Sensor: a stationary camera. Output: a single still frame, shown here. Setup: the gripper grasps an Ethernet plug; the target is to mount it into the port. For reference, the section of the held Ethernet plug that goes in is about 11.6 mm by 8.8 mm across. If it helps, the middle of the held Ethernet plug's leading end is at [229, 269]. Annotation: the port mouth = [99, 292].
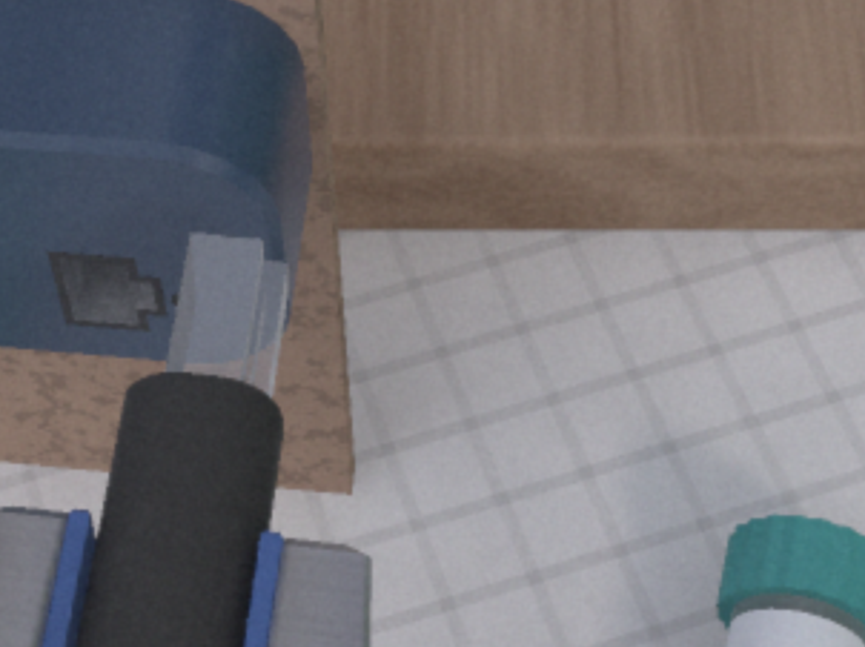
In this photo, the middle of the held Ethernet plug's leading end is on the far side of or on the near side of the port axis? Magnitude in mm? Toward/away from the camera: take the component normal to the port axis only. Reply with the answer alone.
Near side, 22 mm
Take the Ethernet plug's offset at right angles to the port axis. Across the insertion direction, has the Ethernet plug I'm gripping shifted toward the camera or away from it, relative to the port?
It has shifted toward the camera.
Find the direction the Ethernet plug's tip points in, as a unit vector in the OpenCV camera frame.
[0.14, -0.79, 0.59]
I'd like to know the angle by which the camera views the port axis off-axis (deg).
59 degrees
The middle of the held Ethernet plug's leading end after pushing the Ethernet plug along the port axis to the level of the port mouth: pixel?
[241, 199]
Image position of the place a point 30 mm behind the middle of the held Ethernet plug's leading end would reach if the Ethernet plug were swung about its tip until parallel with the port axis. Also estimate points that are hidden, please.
[178, 566]
